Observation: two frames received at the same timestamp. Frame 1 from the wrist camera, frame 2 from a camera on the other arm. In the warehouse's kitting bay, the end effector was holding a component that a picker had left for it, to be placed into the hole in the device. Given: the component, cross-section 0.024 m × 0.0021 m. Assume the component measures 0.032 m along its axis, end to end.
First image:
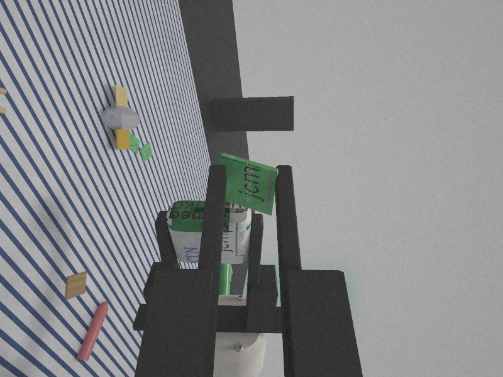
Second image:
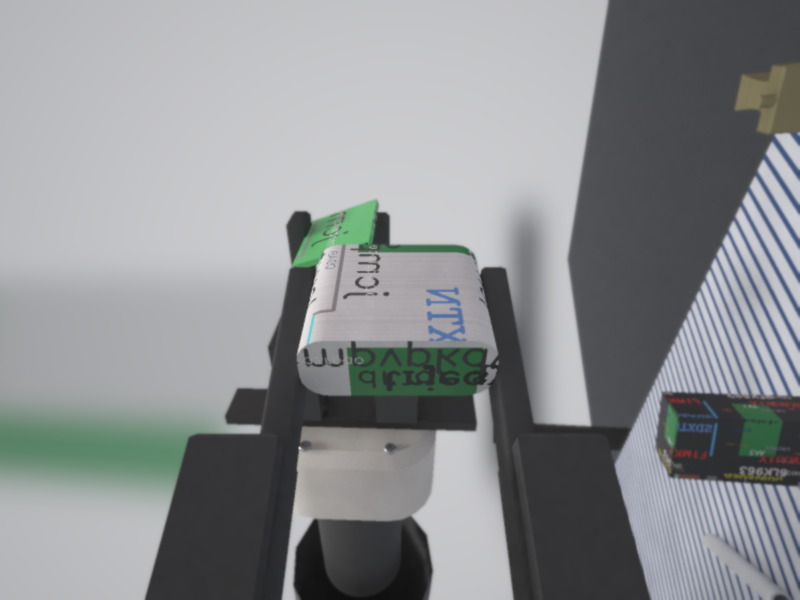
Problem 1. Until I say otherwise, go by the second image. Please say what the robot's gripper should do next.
Swing the component's tail end 3° left and 5° towards the camera, pivoting on its leading end. Turn it 20° counterclockwise, as seen from its tail end. Move the component 14.0 mm right and 4.5 mm towards the camera. Then guide it straight in.
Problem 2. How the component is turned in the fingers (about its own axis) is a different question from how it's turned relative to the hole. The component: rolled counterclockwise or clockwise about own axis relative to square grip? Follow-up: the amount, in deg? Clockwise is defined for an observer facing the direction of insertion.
clockwise, 20°
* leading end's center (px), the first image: (248, 206)
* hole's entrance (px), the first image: (218, 209)
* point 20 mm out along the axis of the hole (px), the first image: (216, 182)
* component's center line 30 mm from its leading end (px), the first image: (248, 165)
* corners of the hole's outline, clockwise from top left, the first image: (193, 206), (243, 208), (243, 213), (192, 211)
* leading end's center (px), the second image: (331, 256)
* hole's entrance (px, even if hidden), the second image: (381, 263)
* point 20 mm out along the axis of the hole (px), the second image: (383, 225)
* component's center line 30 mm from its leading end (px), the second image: (344, 214)
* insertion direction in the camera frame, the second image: [0.00, 0.63, -0.78]
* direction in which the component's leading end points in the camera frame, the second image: [-0.04, 0.55, -0.84]
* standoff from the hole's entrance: 6.5 mm
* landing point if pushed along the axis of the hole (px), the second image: (328, 270)
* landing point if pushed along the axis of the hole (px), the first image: (247, 214)
